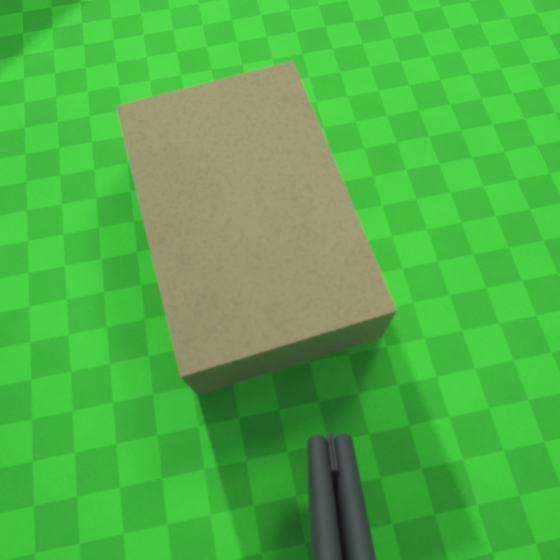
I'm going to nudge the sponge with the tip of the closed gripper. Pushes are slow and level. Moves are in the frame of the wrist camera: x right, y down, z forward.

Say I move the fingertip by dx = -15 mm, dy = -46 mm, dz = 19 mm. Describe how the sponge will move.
It slides along with almost no turn.

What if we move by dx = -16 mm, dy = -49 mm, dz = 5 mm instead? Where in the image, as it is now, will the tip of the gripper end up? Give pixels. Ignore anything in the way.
(273, 288)

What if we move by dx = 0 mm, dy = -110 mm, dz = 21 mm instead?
(323, 94)

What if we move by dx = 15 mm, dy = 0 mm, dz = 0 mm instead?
(385, 469)
